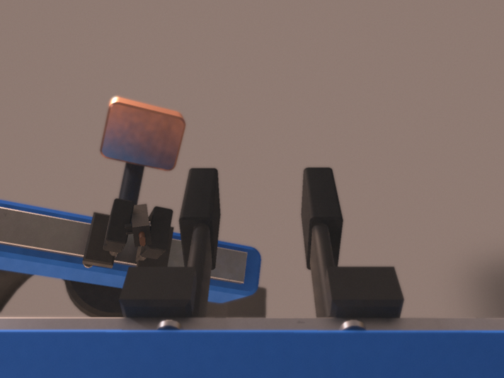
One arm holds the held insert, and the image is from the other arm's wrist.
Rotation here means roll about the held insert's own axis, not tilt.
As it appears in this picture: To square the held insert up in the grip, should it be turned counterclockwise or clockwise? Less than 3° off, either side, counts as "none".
clockwise
